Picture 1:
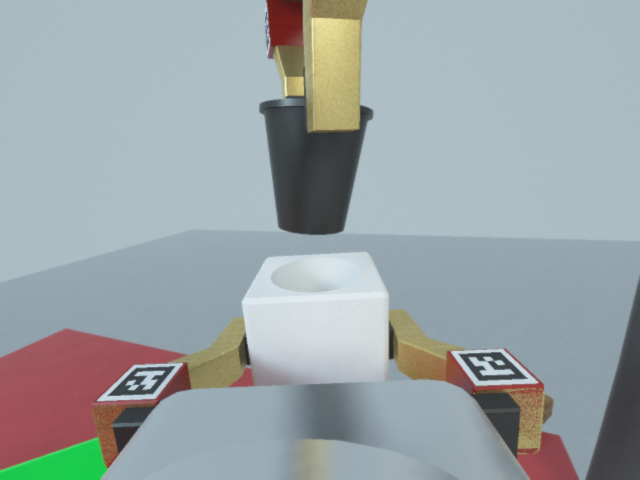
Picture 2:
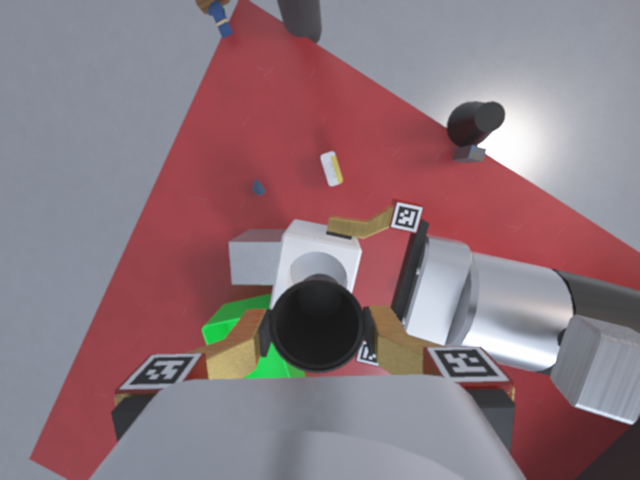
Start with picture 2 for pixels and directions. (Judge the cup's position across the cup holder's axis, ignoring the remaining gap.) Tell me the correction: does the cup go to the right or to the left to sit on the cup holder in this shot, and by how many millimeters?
To the left, 2.6 millimeters

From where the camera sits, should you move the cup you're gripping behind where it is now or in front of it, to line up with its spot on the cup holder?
In front

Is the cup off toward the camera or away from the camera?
away from the camera

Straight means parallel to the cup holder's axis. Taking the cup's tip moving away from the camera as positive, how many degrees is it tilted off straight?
6°
